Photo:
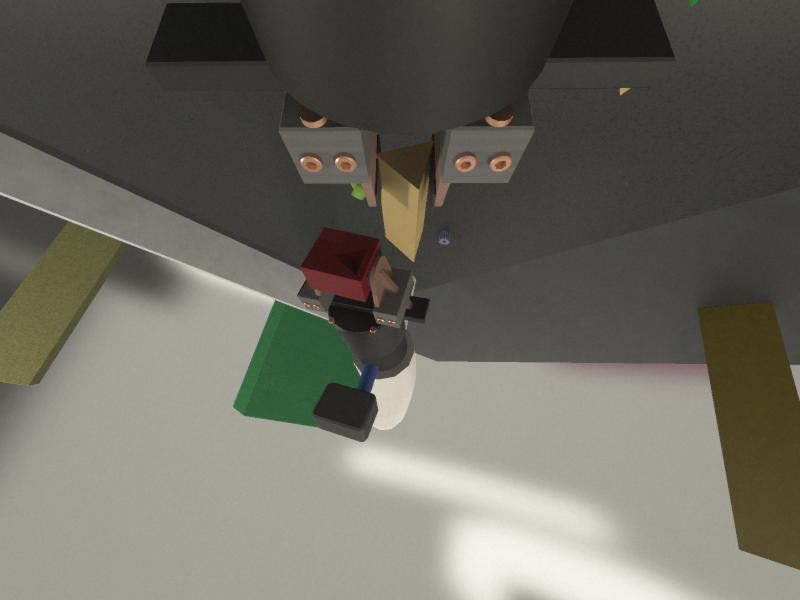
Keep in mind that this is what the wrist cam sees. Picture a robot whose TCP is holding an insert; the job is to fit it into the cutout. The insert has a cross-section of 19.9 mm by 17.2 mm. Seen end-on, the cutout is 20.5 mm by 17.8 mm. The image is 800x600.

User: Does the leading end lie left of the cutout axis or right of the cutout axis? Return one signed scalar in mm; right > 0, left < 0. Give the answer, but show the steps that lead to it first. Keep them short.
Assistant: Leading end at (407, 242), cutout at (352, 259)
Gap along the axis ≈ 23.8 mm
Pushed straight in, it lands at (407, 270)
Its miss has a component of 52.9 px right
Scale that way ≈ 1.71 px/mm
Offset = 52.9 / 1.71 = 30.9 mm
=> 30.9

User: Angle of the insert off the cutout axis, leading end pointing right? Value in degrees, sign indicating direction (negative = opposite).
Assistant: 2

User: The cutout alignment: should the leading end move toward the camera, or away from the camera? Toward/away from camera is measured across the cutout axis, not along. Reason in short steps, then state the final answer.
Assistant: Leading end at (407, 242), cutout at (352, 259)
Gap along the axis ≈ 23.8 mm
Pushed straight in, it lands at (407, 270)
Its miss has a component of 17.3 px toward the camera
Scale that way ≈ 1.35 px/mm
Offset = 17.3 / 1.35 = 12.8 mm
=> Away

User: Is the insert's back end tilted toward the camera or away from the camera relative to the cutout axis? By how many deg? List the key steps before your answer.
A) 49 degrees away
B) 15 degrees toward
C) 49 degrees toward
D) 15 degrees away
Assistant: If it were straight, the insert would be seen about 43° from end-on
It's seen about 28° from end-on
Its back end leans 43 - 28 = 15° toward the camera, so its leading end points away from the camera
=> B

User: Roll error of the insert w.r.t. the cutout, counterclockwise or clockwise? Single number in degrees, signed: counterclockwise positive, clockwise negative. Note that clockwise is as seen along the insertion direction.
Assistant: 1
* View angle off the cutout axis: 40 degrees
